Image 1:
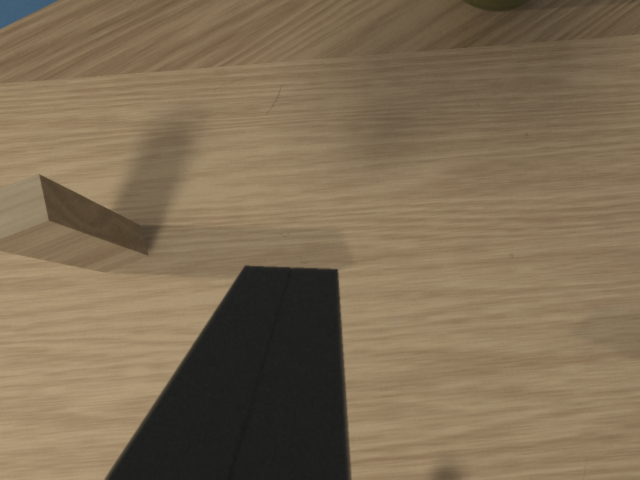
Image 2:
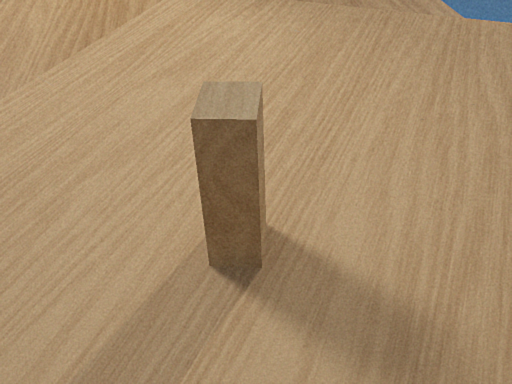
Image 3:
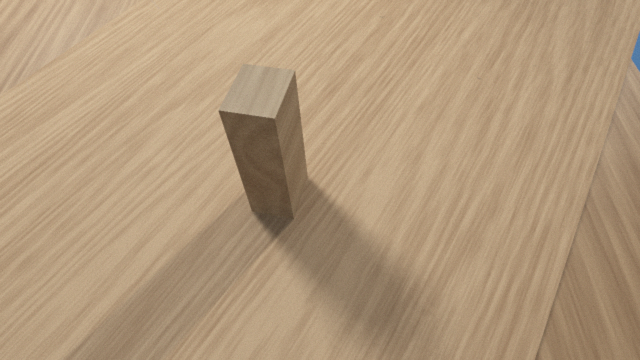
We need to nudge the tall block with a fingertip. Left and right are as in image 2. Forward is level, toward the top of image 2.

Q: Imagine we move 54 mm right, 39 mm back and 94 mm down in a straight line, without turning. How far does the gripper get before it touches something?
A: About 103 mm
